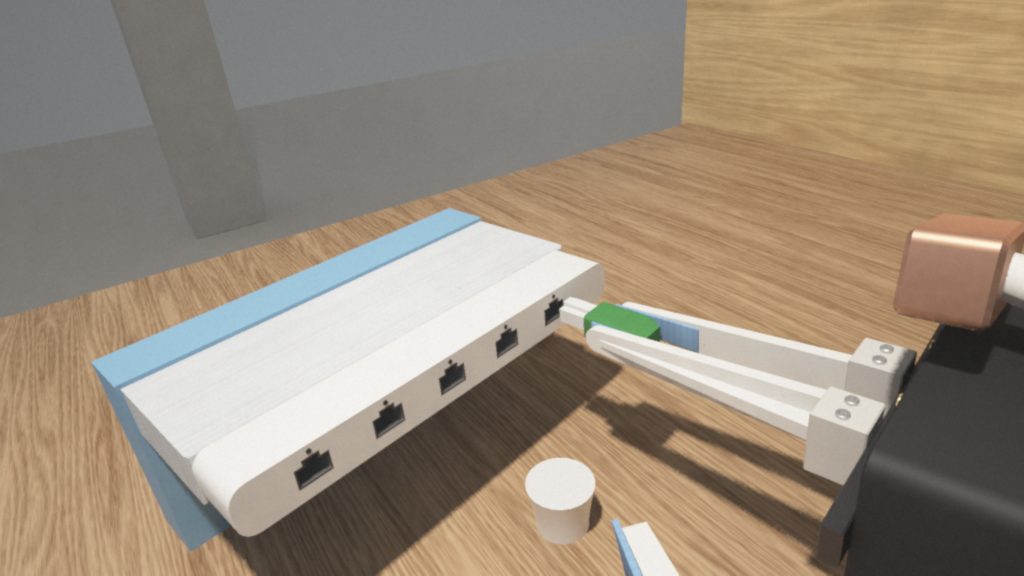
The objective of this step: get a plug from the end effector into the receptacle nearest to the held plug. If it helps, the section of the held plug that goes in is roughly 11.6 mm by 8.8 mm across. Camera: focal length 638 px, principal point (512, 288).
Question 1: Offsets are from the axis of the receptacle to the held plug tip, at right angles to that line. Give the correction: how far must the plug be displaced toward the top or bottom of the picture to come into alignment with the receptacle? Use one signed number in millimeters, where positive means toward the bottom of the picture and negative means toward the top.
+3.5 mm

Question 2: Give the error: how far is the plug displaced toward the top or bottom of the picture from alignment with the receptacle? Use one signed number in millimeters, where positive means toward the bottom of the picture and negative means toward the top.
-3.5 mm

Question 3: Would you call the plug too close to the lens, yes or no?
No

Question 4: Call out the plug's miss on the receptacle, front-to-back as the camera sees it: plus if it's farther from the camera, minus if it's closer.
+5.8 mm

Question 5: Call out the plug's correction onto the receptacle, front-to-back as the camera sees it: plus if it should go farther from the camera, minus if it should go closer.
-5.8 mm
